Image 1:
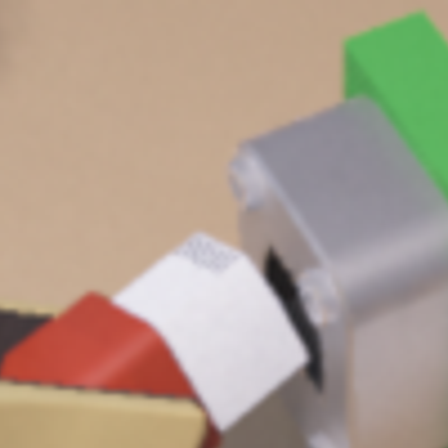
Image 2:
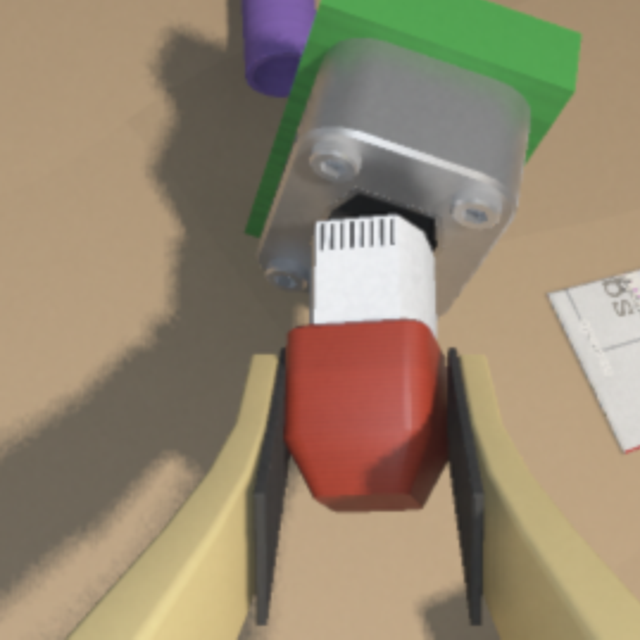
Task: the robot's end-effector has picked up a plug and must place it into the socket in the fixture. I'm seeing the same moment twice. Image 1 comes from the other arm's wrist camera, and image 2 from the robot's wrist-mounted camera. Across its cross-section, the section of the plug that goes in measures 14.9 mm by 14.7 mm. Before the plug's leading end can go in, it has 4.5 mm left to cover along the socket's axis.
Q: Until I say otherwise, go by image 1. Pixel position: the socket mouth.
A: (292, 314)

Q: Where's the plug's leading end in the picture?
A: (249, 292)

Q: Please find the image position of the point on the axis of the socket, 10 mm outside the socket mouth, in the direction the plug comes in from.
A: (215, 347)

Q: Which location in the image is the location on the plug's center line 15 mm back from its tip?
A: (149, 373)

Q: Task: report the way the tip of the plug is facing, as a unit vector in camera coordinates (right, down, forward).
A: [0.70, -0.58, 0.42]

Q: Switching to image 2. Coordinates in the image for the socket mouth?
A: (381, 233)

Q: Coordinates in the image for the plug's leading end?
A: (369, 239)

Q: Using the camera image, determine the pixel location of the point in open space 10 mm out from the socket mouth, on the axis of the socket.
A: (366, 297)

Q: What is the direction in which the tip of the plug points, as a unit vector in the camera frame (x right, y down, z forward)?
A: [0.00, -0.86, 0.52]

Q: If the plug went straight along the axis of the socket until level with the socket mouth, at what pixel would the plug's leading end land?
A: (376, 211)

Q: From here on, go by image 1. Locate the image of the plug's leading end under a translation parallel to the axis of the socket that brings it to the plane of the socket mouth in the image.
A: (283, 277)

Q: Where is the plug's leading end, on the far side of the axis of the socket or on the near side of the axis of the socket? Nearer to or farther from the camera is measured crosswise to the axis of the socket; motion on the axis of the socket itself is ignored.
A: Near side

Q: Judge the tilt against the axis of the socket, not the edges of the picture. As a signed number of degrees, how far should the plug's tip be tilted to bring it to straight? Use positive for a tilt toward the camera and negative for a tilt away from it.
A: +3°

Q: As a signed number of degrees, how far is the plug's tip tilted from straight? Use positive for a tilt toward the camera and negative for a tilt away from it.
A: -3°

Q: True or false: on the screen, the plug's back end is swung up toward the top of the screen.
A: False

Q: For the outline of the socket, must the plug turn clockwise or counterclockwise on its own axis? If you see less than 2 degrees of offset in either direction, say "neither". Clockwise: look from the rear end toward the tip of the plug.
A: Clockwise

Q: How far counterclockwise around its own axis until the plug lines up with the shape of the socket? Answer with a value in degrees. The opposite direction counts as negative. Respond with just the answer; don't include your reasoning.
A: -26
